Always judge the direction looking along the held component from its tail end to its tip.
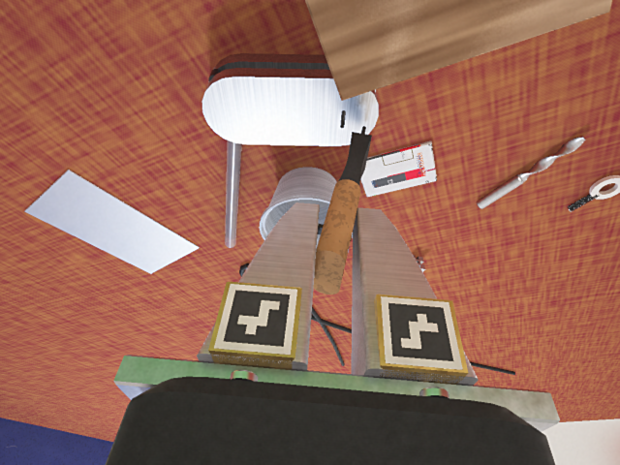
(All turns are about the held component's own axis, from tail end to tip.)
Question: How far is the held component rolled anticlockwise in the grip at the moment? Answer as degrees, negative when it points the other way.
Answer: 0
